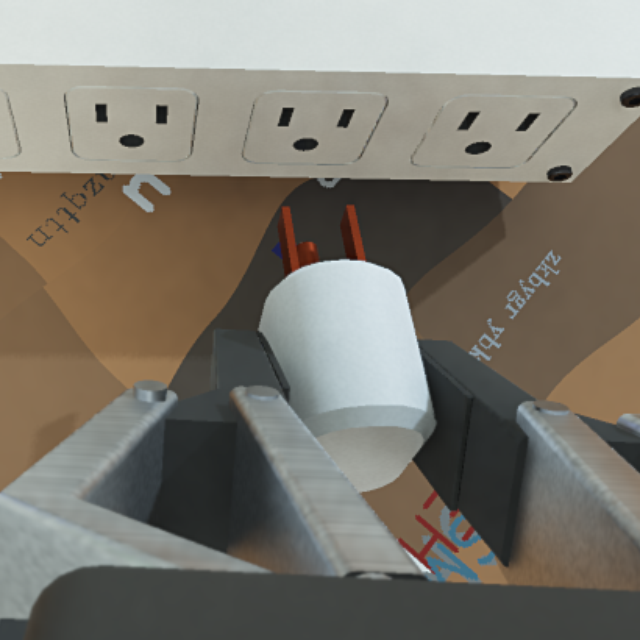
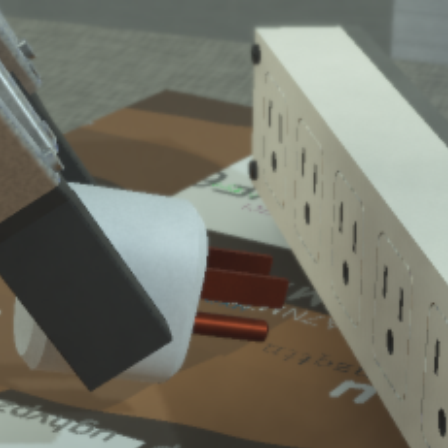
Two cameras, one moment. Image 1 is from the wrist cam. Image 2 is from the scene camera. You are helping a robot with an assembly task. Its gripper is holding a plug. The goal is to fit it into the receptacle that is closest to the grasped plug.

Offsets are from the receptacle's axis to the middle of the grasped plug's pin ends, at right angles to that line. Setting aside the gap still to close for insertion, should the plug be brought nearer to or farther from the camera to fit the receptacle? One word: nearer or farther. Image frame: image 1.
farther
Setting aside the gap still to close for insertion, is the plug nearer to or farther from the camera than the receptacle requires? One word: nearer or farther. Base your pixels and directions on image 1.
nearer
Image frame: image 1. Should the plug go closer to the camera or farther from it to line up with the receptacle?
Farther
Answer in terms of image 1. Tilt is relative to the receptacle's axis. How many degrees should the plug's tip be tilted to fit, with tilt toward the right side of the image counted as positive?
5.3°
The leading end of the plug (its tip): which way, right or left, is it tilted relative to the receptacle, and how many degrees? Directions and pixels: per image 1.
Left, 5.3°
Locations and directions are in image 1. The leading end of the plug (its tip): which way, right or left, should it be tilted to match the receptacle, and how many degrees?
Right, 5.3°
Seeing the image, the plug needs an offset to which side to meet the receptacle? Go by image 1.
The right
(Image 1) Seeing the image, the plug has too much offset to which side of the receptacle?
The left
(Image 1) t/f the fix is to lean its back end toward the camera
false
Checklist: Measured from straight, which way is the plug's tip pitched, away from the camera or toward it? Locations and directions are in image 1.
The tip is pitched 11.0° away from the camera.
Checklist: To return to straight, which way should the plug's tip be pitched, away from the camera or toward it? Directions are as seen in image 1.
The tip should be pitched 11.0° toward the camera.
